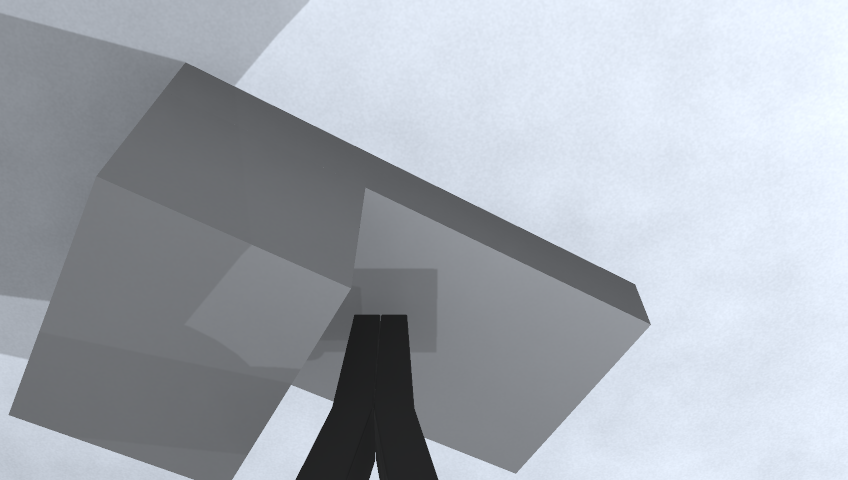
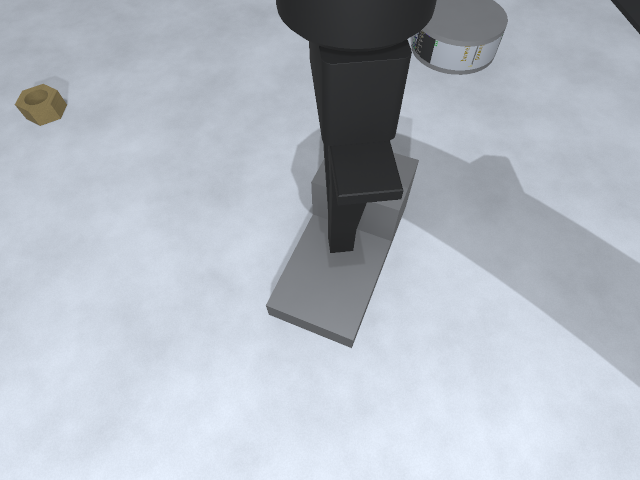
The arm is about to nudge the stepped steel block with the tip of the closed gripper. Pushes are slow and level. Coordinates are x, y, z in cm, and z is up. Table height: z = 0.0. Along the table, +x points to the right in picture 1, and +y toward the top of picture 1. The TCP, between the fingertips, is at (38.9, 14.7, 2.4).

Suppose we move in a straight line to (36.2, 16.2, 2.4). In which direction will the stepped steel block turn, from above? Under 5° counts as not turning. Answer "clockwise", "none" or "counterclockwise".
none

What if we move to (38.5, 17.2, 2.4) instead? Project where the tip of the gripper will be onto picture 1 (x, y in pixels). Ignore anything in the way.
(360, 250)

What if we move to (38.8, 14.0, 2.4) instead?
(380, 361)

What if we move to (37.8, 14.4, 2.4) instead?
(334, 350)

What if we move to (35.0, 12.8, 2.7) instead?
(224, 407)

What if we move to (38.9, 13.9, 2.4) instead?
(382, 366)
